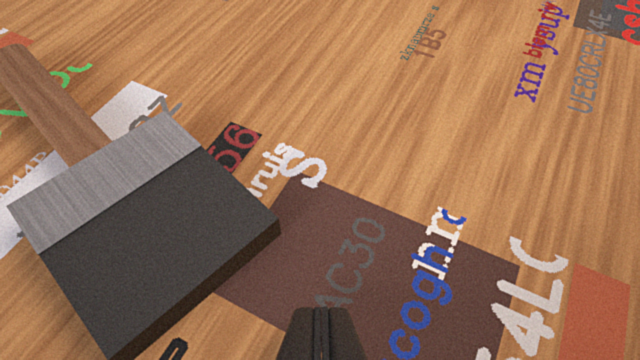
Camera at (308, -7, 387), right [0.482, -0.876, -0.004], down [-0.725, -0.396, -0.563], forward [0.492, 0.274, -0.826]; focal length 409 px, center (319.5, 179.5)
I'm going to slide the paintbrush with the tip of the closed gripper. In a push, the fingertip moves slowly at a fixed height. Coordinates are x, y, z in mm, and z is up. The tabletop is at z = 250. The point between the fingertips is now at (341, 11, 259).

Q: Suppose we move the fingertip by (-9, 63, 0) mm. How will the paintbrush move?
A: It slides, and turns clockwise by about 10° (seen from above).

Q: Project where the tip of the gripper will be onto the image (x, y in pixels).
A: (145, 246)

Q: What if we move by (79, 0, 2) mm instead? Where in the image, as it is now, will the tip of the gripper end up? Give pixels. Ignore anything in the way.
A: (416, 135)
